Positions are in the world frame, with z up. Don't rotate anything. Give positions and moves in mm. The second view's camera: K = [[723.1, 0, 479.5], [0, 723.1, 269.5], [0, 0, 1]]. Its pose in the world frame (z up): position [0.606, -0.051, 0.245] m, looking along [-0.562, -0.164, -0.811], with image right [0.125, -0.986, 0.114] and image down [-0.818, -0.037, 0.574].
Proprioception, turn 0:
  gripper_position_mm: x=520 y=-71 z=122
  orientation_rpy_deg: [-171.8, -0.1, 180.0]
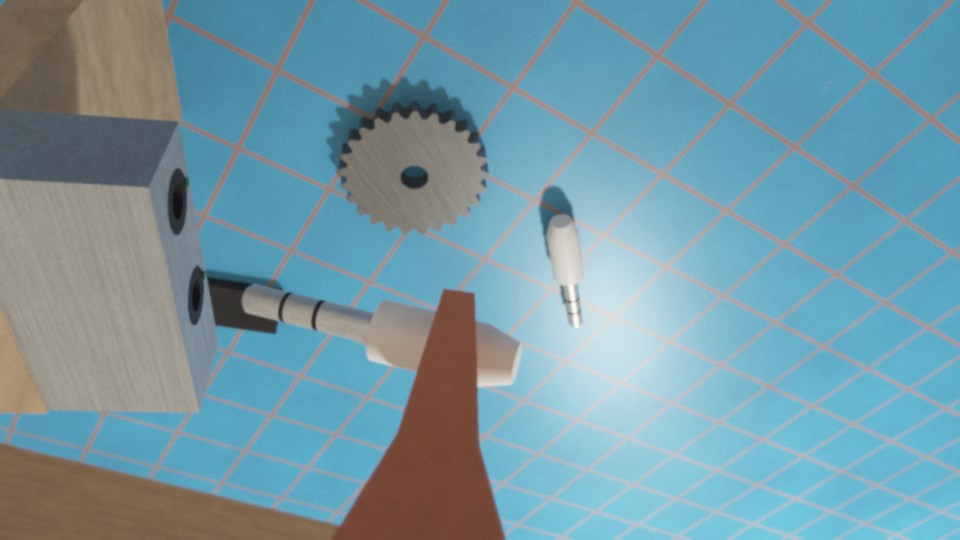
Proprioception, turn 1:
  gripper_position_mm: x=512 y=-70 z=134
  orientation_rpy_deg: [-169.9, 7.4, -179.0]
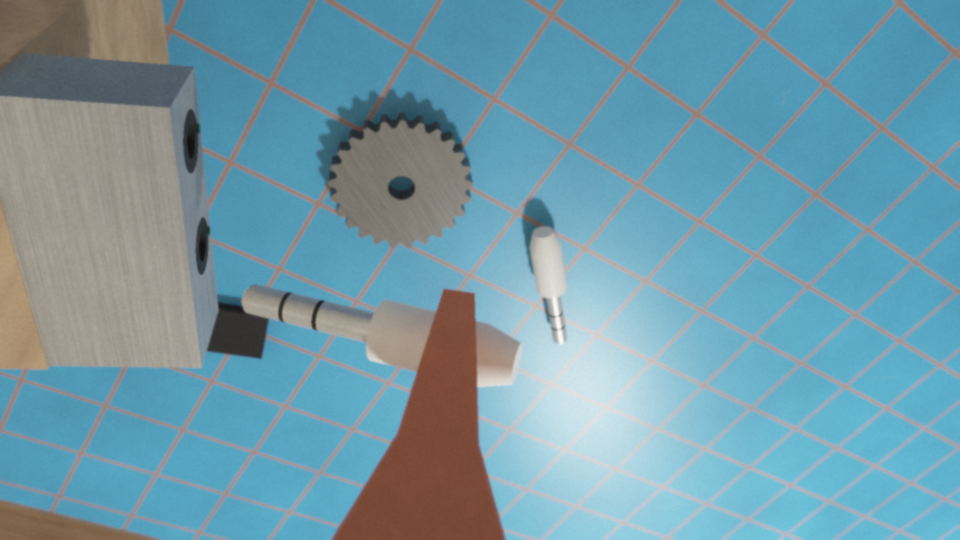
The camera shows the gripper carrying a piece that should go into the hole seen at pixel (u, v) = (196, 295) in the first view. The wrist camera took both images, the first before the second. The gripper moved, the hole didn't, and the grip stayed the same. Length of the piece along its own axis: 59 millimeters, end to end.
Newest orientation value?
[-169.9, 7.4, -179.0]
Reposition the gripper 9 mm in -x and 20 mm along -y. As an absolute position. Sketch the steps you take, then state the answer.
Now at x=512 y=-70 z=134
Move by x=-9 y=-20 z=0
x: 512 - 9 = 503
y: -70 - 20 = -90
z: 134 + 0 = 134
Answer: x=503 y=-90 z=134
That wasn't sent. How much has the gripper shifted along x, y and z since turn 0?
x=-8 y=1 z=12
